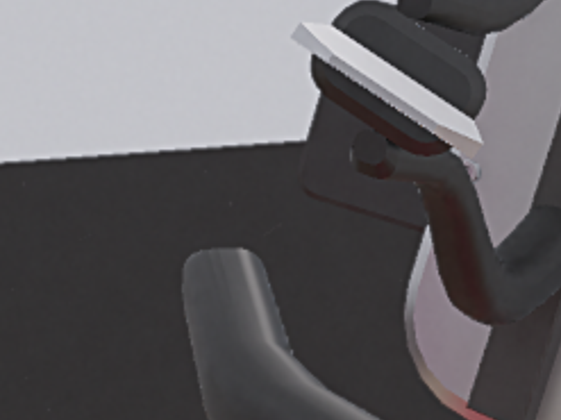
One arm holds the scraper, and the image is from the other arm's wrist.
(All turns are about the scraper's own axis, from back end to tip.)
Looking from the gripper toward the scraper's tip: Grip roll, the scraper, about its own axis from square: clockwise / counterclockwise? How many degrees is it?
18° counterclockwise
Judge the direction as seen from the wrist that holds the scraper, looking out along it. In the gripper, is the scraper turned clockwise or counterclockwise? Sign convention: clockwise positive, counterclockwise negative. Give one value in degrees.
-18
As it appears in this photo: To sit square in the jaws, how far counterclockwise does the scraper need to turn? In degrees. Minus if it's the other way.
+18
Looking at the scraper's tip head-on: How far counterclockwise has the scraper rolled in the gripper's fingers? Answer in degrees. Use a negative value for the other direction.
-18
